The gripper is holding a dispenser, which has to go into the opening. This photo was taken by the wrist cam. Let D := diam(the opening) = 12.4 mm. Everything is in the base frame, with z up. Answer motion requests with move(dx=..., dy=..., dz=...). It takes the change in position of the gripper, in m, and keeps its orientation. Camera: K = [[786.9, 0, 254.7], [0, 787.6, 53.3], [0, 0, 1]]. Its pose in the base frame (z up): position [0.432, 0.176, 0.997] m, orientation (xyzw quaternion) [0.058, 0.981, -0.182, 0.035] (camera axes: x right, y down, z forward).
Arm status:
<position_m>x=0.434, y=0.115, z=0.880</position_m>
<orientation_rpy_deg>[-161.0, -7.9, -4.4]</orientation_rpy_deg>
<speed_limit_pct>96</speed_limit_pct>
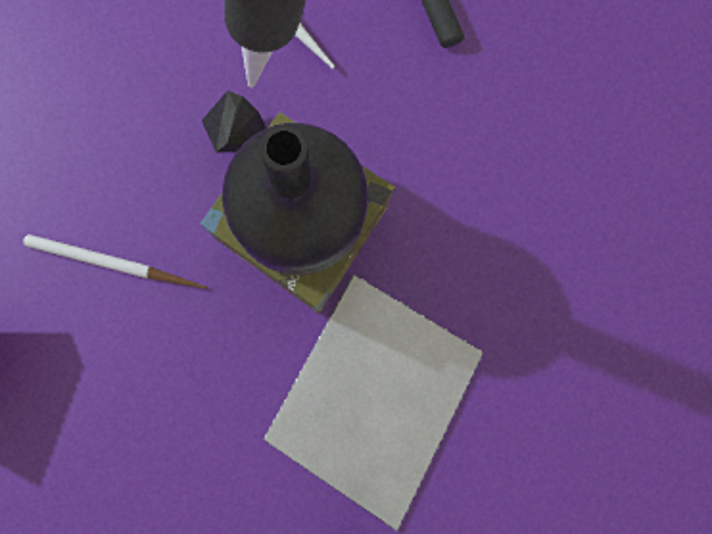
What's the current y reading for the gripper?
0.115 m
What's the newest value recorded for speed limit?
96%
